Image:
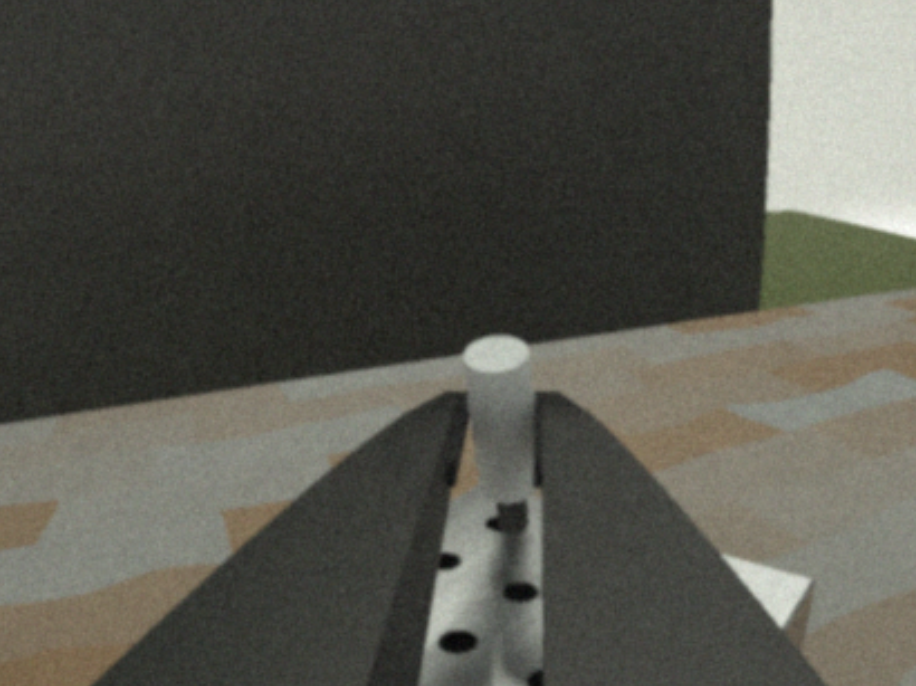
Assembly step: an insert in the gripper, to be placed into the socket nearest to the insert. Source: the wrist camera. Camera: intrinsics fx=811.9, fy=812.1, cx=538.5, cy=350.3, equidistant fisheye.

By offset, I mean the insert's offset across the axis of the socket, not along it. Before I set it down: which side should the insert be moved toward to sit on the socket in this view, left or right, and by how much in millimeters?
Left, 3.0 millimeters
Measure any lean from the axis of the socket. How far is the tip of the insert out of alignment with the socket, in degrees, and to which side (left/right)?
4 degrees, right
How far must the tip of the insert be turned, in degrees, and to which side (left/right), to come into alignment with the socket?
4 degrees, left
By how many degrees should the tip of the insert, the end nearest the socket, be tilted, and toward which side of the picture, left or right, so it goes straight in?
4° to the left
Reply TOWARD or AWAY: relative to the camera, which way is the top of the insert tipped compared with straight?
TOWARD
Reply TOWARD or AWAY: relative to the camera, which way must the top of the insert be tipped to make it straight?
AWAY
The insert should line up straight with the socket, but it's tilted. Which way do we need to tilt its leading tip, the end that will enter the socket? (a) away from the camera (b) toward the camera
b
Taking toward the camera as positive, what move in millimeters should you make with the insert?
-1.8 mm
